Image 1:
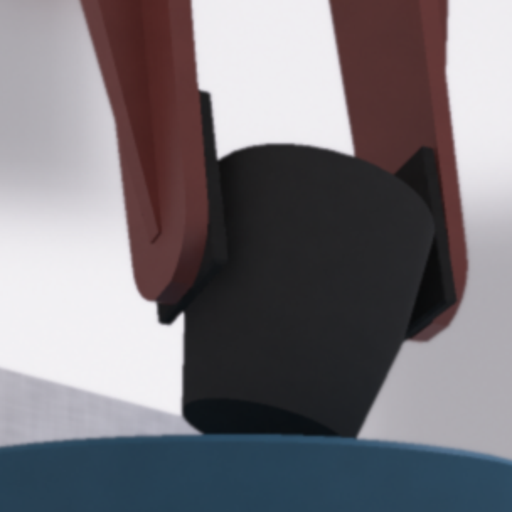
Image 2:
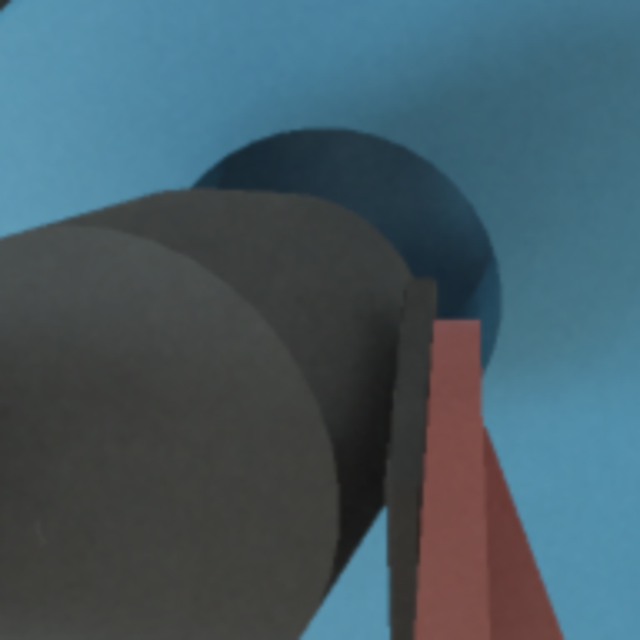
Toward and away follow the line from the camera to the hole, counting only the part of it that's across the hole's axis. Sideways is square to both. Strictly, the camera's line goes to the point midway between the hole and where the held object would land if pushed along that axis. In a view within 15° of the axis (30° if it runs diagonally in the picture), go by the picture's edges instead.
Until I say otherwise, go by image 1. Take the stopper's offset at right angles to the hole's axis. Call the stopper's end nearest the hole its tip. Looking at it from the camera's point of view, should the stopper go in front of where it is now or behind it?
front
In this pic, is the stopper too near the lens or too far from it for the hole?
Too far
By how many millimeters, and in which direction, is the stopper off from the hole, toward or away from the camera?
1.2 mm away from the camera
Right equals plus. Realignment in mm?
-1.6 mm
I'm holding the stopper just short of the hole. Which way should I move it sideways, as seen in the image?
Left.
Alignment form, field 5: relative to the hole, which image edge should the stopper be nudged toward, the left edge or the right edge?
Left edge
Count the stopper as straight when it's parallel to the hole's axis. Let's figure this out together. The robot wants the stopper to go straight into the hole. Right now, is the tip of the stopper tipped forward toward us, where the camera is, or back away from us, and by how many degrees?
Forward toward us, 7.2 degrees.
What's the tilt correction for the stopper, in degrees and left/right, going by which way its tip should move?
13.4° right
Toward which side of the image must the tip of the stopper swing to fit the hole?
Right
